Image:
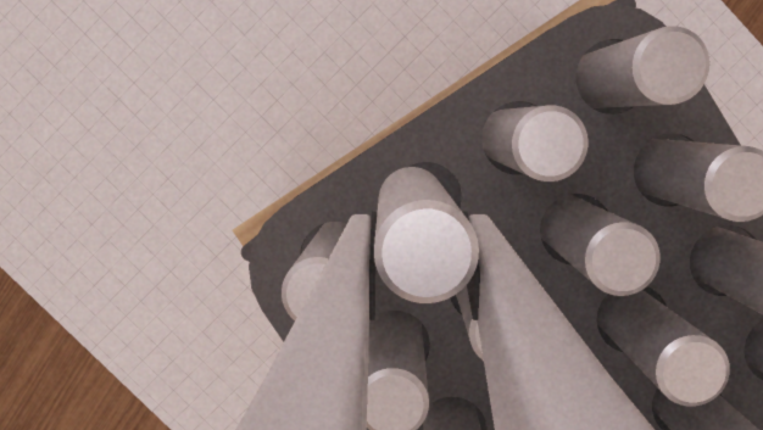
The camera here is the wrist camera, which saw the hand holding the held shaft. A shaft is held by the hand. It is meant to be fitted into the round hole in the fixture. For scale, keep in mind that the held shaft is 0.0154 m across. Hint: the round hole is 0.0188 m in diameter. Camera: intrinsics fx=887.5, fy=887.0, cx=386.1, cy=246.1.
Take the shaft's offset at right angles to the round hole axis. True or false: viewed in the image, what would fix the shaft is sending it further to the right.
True
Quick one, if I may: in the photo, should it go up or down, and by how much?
Down, 1.8 mm
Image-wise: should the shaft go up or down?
Down
